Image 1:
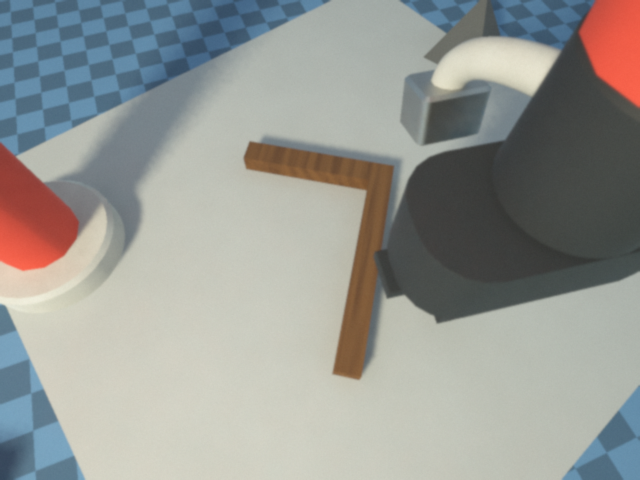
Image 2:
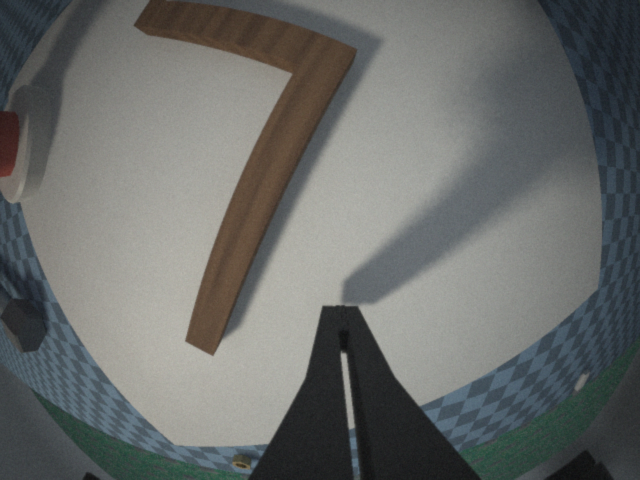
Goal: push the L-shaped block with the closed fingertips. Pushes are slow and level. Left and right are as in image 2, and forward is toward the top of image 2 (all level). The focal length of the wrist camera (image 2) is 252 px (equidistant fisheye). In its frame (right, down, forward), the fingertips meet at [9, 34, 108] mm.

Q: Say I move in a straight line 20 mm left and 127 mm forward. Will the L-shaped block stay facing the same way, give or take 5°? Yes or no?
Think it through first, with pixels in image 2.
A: The push goes from [339, 315] to [292, 22].
In image 2, it goes mostly up.
The center of mass is at [233, 131].
The push's line passes right of the center of mass.
Pushing up, right of the center of mass, turns it counterclockwise.
Answer: No

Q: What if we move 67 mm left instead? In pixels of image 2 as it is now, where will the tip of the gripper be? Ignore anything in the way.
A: [199, 309]

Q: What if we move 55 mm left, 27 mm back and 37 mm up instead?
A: [207, 408]

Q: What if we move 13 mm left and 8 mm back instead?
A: [310, 331]

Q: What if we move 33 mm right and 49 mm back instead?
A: [394, 384]

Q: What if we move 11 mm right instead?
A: [363, 315]

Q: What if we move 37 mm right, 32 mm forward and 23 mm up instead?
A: [452, 264]
